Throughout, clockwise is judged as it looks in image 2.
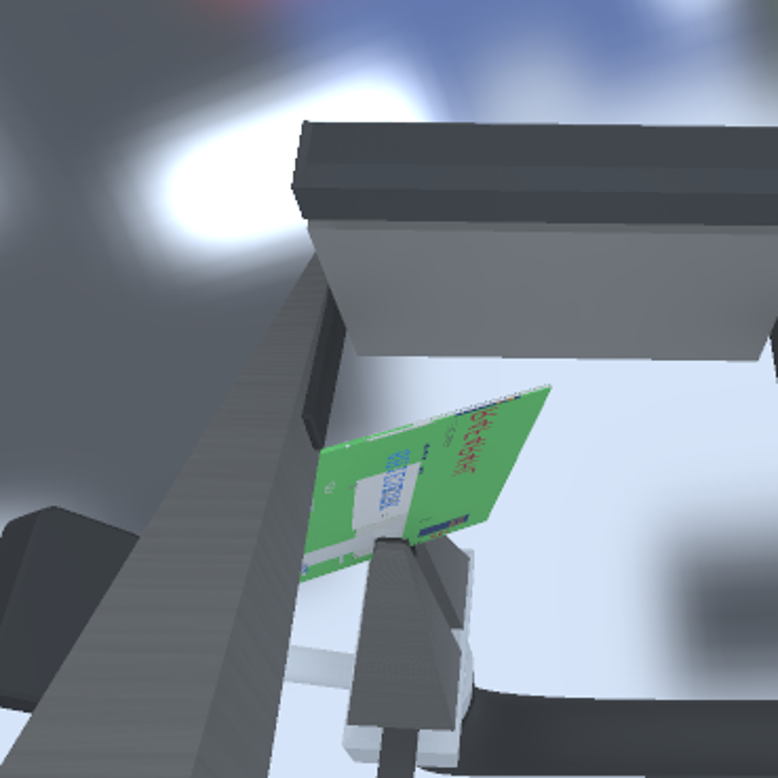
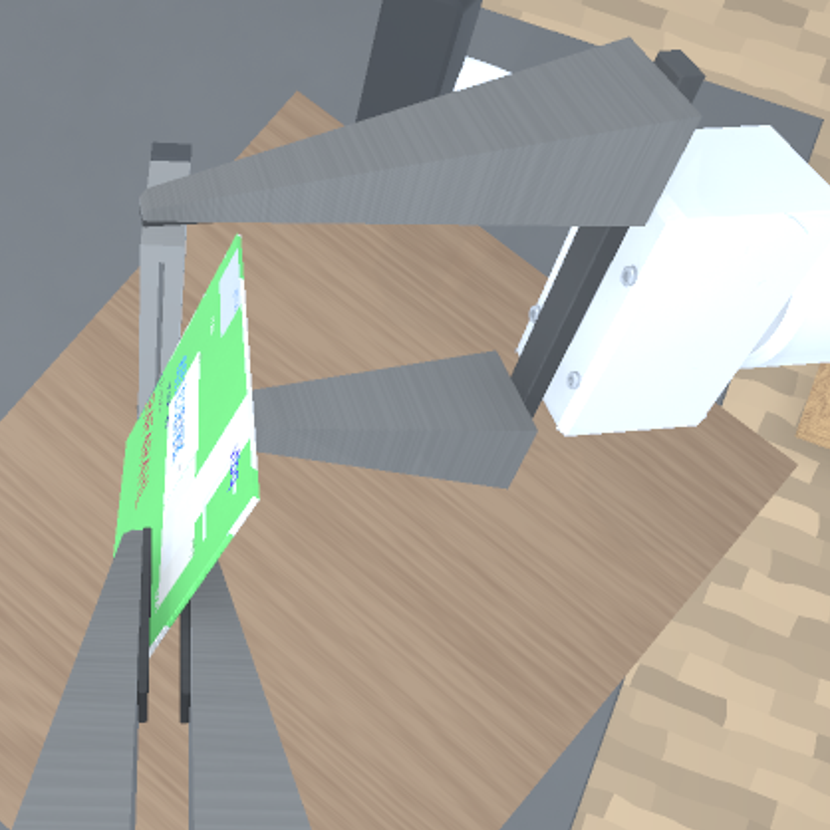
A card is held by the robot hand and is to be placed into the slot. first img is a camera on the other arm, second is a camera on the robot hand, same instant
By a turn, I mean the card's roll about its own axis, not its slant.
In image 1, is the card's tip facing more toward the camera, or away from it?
Toward
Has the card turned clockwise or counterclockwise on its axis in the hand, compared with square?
Clockwise
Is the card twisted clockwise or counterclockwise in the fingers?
Clockwise
